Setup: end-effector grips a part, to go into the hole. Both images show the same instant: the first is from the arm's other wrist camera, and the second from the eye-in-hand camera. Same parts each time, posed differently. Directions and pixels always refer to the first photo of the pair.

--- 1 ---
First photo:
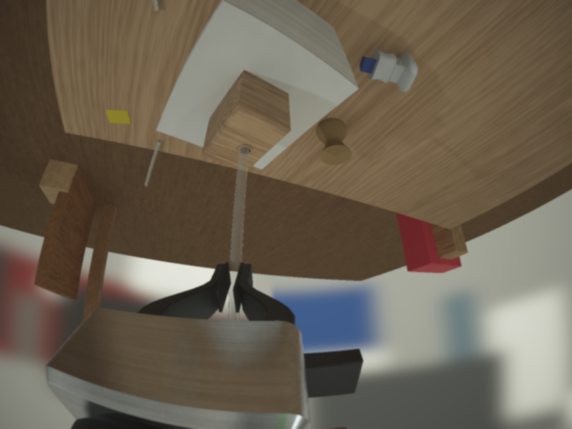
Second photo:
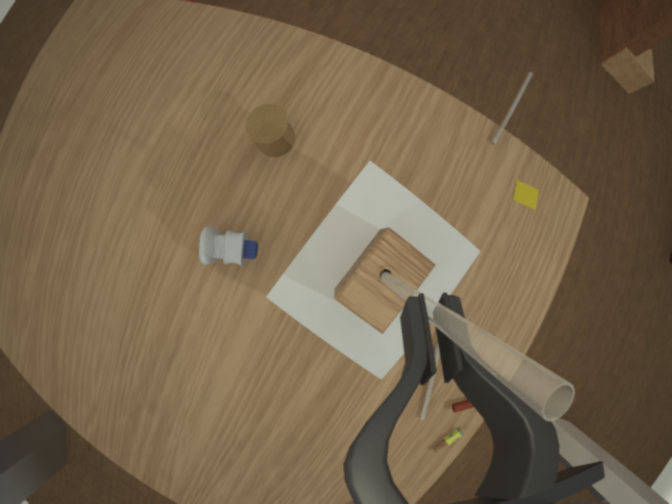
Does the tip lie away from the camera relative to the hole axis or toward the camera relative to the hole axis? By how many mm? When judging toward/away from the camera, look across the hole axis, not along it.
Toward, 1 mm
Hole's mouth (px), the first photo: [244, 150]
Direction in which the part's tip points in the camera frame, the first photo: [-0.02, -0.90, 0.44]

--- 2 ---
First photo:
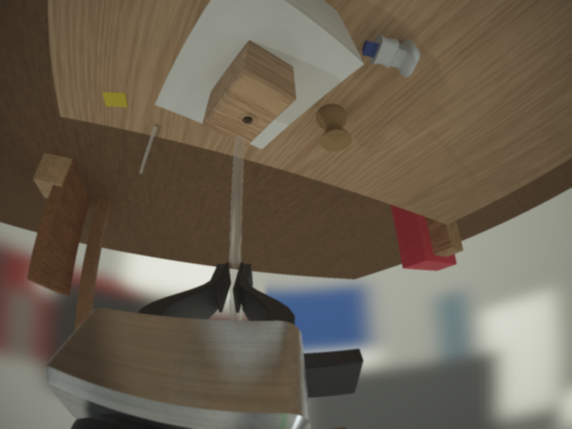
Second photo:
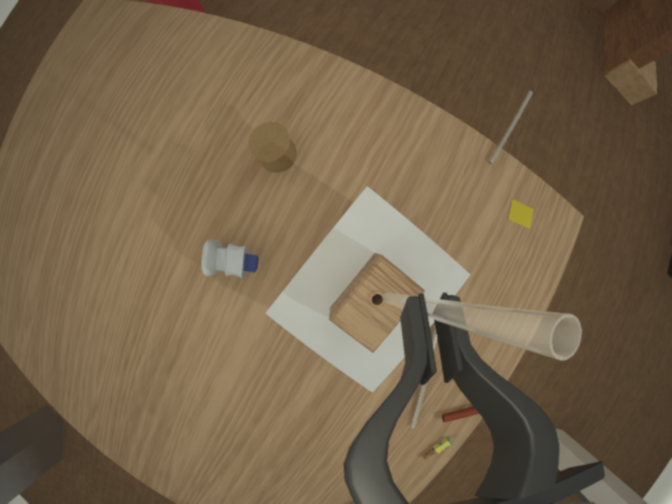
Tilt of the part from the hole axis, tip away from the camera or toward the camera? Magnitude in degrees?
Toward, 8 degrees
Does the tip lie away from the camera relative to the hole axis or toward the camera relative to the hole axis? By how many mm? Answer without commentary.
Away, 4 mm
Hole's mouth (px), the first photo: [247, 120]
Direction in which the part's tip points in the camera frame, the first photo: [-0.03, -0.95, 0.30]
